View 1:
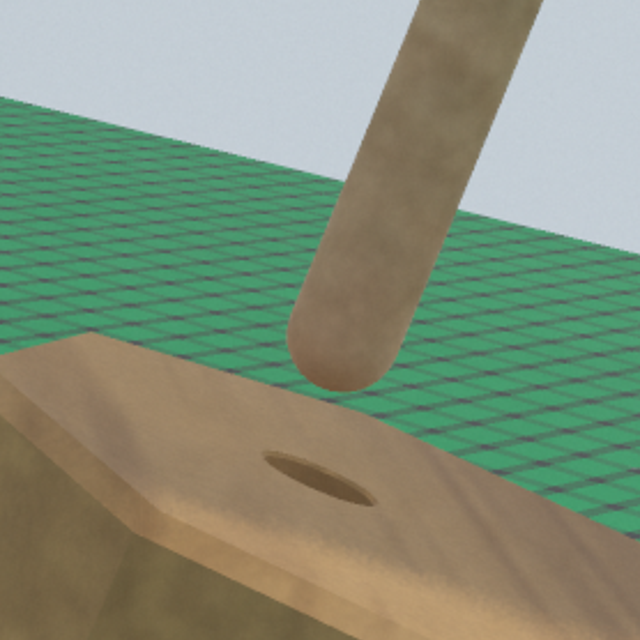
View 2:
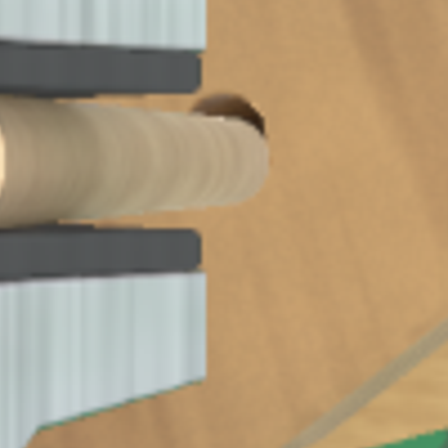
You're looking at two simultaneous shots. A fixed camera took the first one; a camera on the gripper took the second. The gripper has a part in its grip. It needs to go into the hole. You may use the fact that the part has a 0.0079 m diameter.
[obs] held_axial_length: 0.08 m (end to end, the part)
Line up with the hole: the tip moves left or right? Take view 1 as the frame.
right
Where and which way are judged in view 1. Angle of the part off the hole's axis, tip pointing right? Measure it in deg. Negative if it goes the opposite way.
1
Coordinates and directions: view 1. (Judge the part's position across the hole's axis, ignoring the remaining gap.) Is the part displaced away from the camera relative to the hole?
Yes
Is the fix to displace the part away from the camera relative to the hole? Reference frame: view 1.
No
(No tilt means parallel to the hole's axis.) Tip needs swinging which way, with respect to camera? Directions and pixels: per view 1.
Away from the camera.
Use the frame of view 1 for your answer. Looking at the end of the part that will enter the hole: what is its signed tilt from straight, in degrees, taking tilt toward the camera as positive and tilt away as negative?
3°
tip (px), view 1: [322, 387]
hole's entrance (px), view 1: [319, 478]
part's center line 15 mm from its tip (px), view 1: [404, 187]
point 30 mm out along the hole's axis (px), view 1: [495, 78]
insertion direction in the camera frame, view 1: [-0.40, 0.91, 0.09]
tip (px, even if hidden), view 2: [235, 161]
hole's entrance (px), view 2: [223, 136]
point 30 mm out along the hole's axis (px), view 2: [137, 116]
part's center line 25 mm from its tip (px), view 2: [173, 161]
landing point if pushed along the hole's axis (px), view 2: [248, 163]
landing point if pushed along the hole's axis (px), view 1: [291, 457]
